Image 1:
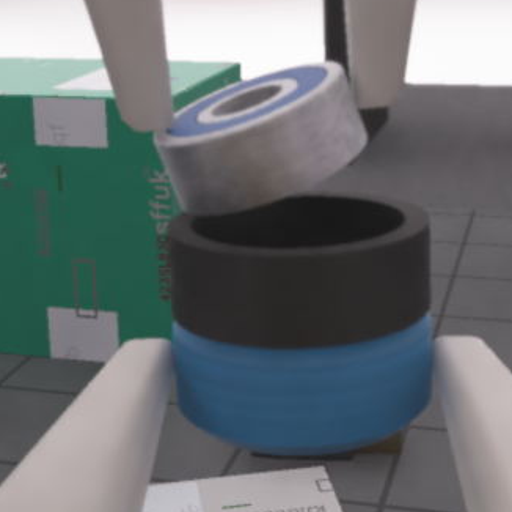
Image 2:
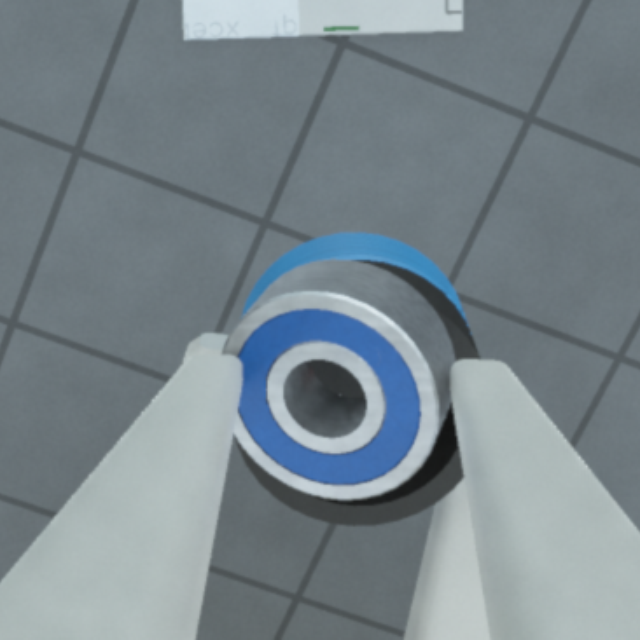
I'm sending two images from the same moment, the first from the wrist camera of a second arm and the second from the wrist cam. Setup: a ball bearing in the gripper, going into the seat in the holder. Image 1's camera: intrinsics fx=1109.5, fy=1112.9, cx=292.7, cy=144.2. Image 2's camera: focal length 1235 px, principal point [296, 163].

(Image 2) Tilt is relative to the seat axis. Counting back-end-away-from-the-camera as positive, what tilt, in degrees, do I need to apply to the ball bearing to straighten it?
-2 degrees
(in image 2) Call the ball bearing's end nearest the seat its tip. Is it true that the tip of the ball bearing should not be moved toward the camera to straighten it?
Yes
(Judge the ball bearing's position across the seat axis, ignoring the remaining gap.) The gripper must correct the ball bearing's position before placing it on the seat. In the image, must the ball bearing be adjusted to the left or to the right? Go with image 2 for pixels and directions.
To the right
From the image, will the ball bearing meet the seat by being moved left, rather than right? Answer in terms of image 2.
No
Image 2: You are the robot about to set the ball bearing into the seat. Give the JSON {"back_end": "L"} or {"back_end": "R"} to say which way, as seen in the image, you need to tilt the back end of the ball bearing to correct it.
{"back_end": "R"}
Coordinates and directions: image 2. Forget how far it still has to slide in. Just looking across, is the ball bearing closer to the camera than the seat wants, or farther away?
closer
